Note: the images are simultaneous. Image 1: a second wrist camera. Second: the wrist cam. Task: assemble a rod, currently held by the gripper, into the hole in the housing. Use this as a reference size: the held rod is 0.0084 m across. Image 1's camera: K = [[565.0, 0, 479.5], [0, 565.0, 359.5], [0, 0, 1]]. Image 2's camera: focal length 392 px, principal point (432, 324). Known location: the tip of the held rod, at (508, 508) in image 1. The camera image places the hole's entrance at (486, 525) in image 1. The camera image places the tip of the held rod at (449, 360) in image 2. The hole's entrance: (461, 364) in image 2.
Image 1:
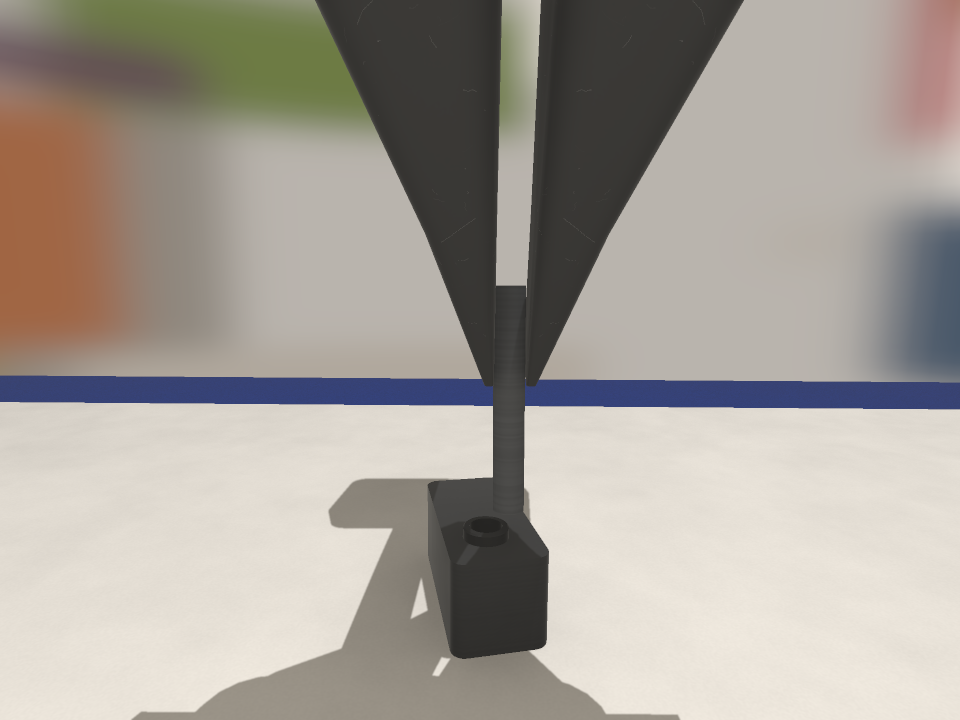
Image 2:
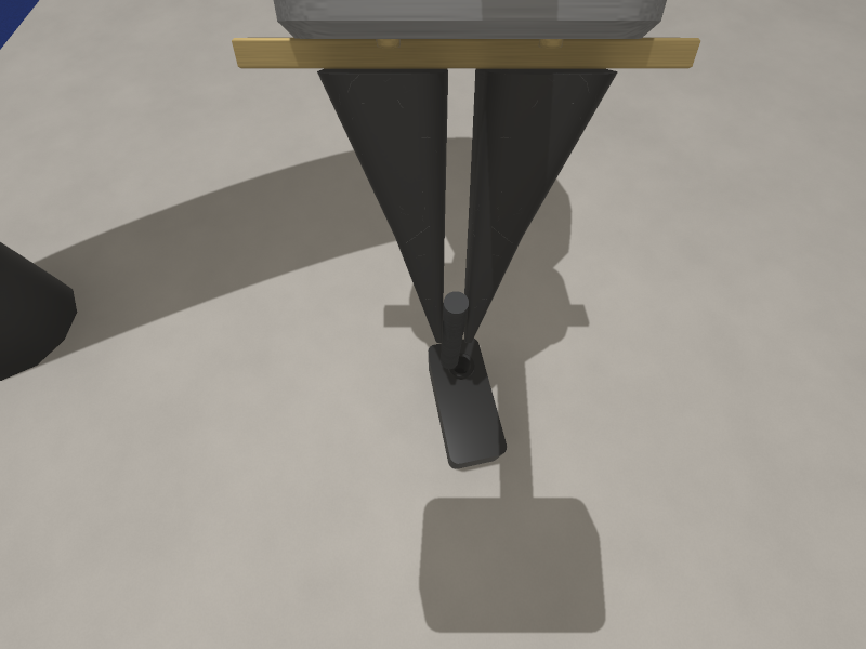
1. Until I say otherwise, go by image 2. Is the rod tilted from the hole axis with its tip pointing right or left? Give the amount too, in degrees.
0.5° left

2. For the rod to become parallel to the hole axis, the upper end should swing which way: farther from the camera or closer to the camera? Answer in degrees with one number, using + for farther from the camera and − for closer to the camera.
1.3
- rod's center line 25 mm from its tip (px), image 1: (508, 418)
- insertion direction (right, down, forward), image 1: [-0.01, 0.99, 0.15]
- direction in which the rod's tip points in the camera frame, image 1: [0.00, 0.99, 0.13]
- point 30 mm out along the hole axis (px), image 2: (465, 340)
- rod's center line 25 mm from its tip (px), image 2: (451, 341)
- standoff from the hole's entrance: 4.9 mm
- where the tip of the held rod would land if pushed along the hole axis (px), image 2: (448, 364)
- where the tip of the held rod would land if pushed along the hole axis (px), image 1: (508, 526)

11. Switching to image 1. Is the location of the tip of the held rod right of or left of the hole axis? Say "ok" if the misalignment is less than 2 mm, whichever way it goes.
right
